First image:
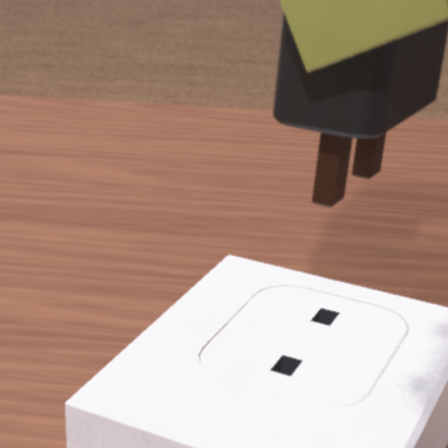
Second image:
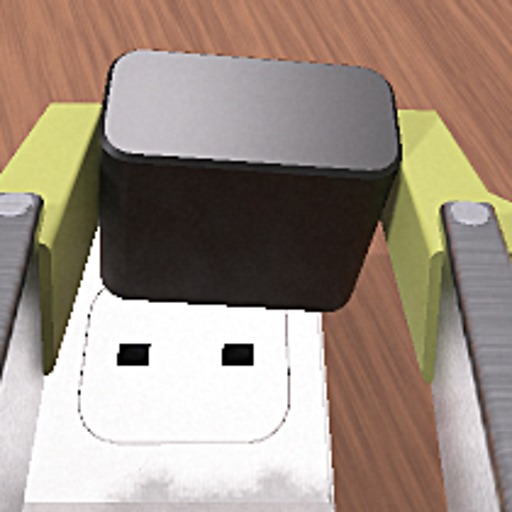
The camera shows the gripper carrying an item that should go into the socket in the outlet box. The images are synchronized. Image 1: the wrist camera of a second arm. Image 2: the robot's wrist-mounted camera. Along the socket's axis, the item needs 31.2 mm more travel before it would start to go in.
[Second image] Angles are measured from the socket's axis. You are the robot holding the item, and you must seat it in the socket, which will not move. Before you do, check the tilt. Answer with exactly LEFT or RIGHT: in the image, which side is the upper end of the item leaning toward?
RIGHT

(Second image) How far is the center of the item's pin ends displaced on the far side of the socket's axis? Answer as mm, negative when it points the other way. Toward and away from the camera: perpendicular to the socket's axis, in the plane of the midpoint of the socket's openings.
-3.3

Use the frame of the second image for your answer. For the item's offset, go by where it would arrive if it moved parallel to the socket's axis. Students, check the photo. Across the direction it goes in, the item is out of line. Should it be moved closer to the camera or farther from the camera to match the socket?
Farther

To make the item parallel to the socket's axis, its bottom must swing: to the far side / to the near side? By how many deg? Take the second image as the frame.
1 degree to the near side

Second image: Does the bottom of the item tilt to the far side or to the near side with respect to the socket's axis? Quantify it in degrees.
1 degree to the far side

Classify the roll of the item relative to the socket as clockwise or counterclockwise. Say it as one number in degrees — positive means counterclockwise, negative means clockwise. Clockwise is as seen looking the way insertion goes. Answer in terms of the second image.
-1

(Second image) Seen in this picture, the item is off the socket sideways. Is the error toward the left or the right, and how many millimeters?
Toward the right, 7.2 mm

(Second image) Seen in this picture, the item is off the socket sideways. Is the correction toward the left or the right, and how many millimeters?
Toward the left, 7.2 mm
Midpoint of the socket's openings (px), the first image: (306, 340)
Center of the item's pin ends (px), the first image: (347, 188)
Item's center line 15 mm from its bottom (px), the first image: (358, 111)
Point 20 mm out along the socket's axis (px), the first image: (315, 251)
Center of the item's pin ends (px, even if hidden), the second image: (220, 294)
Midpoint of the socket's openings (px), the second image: (186, 354)
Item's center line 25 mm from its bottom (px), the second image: (233, 222)
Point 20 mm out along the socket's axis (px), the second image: (183, 308)
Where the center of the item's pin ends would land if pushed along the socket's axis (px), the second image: (221, 368)
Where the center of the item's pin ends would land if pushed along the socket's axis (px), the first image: (332, 327)

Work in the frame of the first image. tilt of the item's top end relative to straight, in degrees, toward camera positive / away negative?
-5°

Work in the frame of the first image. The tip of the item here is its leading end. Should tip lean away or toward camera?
away
